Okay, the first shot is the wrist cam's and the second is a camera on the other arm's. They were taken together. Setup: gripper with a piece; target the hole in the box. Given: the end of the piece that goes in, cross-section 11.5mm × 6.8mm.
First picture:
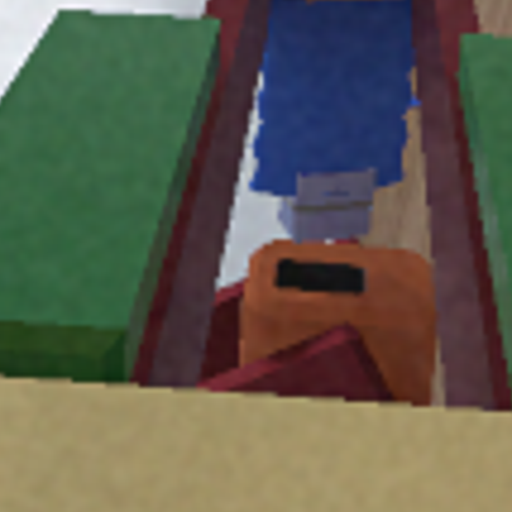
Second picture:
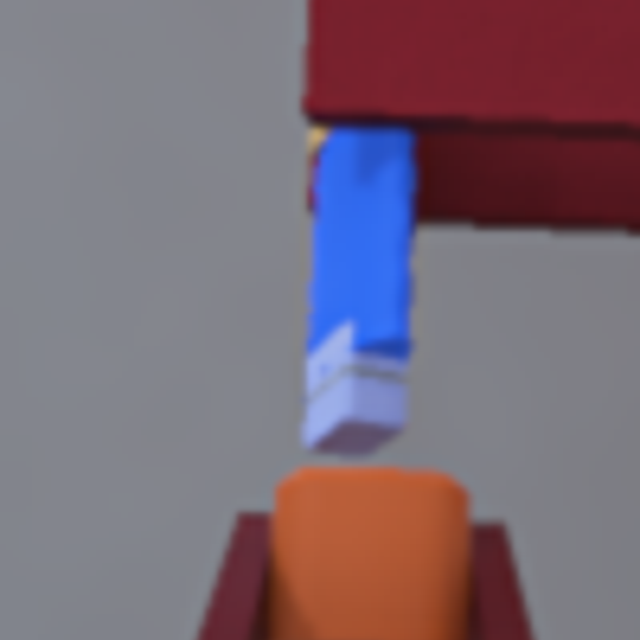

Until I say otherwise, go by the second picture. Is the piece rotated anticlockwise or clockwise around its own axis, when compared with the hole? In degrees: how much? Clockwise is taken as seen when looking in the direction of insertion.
22° anticlockwise
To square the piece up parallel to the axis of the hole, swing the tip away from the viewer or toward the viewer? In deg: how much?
1° away
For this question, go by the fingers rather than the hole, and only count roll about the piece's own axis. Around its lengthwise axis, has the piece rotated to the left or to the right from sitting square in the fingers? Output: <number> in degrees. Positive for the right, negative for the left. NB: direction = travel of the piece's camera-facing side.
22
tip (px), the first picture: [323, 227]
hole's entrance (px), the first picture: [320, 276]
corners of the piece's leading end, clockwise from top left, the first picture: [278, 219], [352, 212], [369, 235], [293, 243]
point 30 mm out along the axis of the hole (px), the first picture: [335, 66]
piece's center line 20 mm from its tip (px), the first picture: [336, 89]
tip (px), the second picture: [354, 439]
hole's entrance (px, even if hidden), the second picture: [386, 493]
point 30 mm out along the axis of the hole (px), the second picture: [397, 211]
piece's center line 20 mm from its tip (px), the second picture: [360, 253]
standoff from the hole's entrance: 5.3 mm
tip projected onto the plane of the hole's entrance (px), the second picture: [352, 492]
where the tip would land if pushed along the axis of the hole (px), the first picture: [320, 263]
